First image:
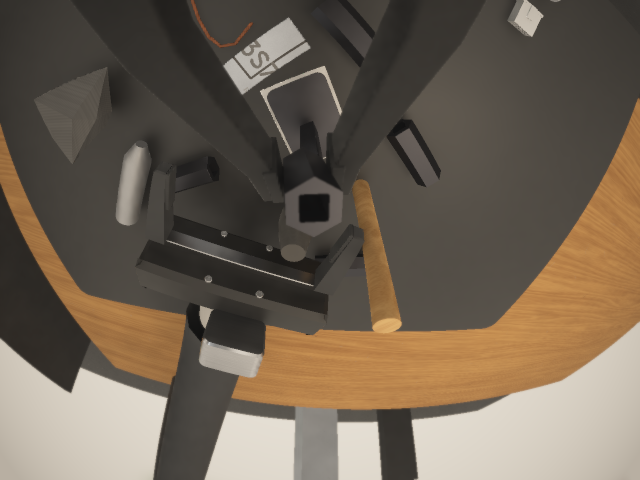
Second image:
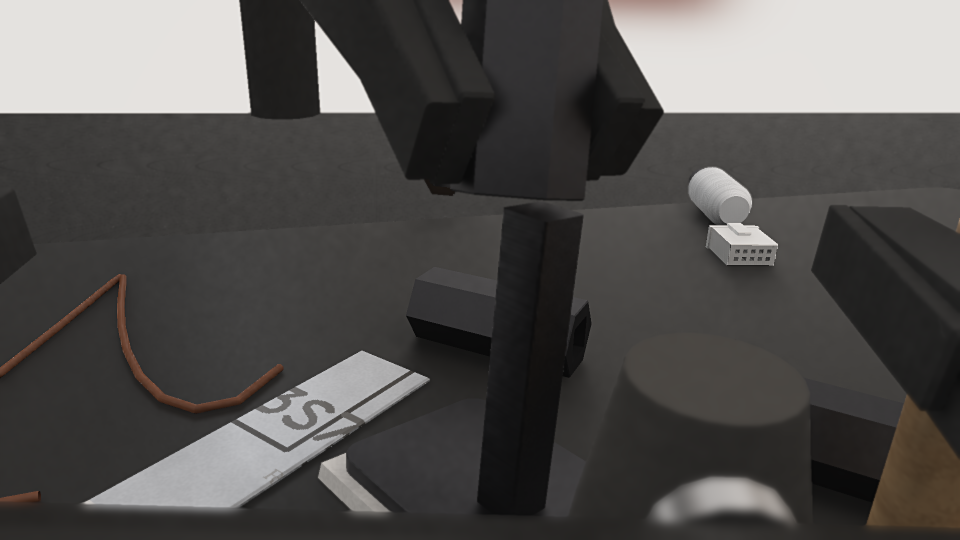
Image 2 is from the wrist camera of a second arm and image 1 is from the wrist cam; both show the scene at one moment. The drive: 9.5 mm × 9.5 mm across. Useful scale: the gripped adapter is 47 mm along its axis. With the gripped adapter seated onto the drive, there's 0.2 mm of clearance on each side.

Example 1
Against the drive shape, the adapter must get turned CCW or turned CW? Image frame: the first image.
CCW
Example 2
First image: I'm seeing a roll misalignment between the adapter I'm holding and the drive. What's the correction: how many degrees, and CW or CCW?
23° CCW
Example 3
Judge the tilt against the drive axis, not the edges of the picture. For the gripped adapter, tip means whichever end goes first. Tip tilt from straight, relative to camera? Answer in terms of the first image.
10° away from the camera.
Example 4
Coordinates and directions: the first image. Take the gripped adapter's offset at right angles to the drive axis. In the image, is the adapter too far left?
Yes
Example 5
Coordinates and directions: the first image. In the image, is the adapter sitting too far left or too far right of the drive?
Left
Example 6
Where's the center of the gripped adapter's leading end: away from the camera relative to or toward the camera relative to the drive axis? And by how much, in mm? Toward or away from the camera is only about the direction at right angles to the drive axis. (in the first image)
0.3 mm toward
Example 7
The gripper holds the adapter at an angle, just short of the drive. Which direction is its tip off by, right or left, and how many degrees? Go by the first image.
Left, 4 degrees
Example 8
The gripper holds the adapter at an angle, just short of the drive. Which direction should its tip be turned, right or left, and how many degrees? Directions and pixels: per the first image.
Right, 4 degrees
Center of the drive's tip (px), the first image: (312, 165)
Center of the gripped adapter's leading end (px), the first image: (302, 168)
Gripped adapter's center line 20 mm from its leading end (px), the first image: (306, 181)
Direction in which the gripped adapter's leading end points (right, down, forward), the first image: [-0.14, -0.50, 0.85]
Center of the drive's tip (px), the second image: (543, 211)
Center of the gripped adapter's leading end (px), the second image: (516, 195)
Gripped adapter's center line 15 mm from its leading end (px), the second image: (524, 97)
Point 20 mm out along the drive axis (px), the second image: (558, 82)
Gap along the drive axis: 2.6 mm
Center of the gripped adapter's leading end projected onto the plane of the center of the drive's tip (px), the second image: (514, 211)
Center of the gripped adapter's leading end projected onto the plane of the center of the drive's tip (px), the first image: (302, 166)
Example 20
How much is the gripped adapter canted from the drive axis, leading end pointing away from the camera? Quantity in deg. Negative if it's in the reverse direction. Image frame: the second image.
-11
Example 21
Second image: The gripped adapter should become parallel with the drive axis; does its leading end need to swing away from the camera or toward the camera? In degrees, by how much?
11° away
